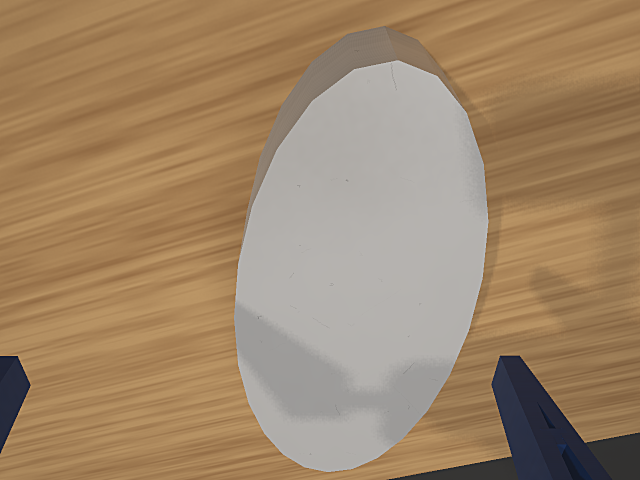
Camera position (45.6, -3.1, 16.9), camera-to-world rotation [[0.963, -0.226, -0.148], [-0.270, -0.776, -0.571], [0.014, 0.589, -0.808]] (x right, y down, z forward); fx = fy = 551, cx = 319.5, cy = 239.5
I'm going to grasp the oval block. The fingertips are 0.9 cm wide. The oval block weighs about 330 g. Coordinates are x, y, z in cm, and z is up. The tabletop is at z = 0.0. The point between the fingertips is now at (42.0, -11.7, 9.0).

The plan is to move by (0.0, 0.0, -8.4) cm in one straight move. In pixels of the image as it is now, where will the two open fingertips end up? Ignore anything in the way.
(128, 176) and (428, 177)

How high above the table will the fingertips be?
0.6 cm

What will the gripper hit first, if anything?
The oval block

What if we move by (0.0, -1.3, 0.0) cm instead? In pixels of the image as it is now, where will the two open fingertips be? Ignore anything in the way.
(57, 407) and (500, 406)

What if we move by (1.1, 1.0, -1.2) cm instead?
(65, 288) and (528, 289)
